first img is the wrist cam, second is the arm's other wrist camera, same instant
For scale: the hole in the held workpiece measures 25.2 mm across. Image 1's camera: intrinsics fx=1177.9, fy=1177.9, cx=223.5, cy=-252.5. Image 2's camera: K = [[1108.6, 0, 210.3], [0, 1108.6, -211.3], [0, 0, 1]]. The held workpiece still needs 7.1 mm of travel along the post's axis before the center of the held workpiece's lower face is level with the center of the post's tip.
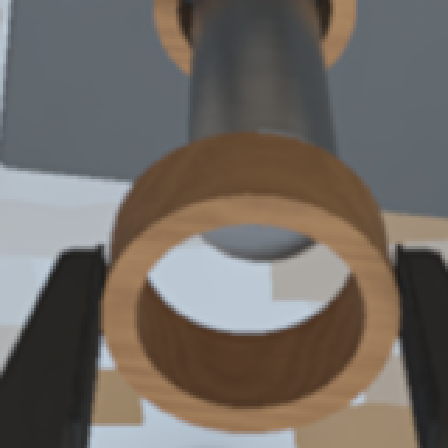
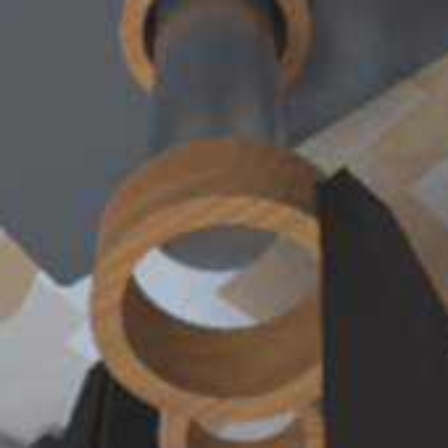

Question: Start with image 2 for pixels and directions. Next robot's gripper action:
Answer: It's lined up and straight, so push it straight on.
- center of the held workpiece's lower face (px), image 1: [248, 247]
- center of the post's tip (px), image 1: [264, 205]
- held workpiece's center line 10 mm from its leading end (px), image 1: [250, 312]
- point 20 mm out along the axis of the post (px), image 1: [270, 332]
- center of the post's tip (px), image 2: [216, 218]
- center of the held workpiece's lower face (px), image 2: [228, 247]
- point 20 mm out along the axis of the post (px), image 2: [216, 337]
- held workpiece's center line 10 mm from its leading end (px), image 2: [229, 307]
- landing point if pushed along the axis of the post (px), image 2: [227, 208]
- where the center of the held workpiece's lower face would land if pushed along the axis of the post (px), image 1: [247, 206]
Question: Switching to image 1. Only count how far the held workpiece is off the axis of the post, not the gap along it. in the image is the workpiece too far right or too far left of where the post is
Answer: too far left
